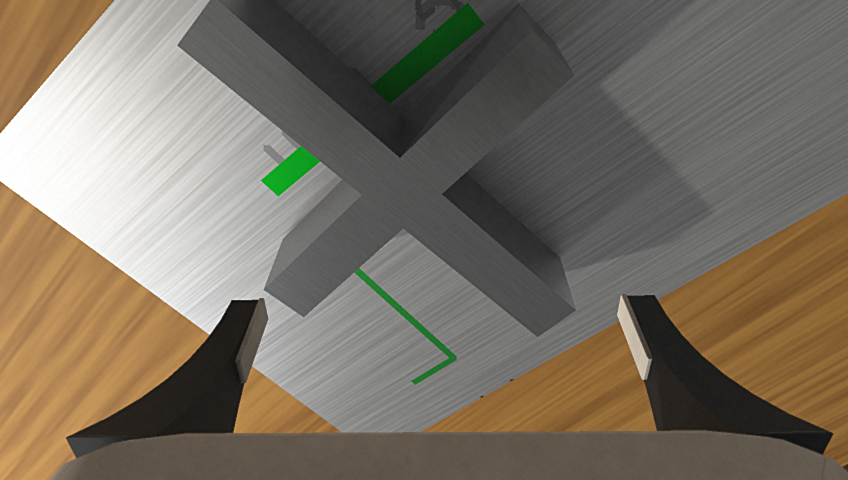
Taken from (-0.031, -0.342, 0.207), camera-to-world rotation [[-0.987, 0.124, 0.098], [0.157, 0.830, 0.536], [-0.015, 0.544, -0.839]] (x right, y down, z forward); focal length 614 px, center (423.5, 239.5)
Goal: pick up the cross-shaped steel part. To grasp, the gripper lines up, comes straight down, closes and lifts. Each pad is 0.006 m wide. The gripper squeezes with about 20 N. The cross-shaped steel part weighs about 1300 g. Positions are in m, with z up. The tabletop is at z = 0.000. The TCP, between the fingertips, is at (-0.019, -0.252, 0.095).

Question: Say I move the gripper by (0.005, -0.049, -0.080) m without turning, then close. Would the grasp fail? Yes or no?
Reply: Yes

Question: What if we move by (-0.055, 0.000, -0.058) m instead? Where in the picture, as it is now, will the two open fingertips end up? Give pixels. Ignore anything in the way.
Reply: (484, 166) and (757, 162)

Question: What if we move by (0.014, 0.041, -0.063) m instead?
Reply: (302, 289) and (531, 286)

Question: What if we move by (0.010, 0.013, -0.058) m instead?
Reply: (290, 229) and (542, 226)

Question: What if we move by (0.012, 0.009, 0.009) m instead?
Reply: (217, 368) and (573, 365)

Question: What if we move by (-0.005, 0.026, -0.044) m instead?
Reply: (337, 281) and (598, 277)

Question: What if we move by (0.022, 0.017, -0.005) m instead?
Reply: (207, 354) and (524, 351)
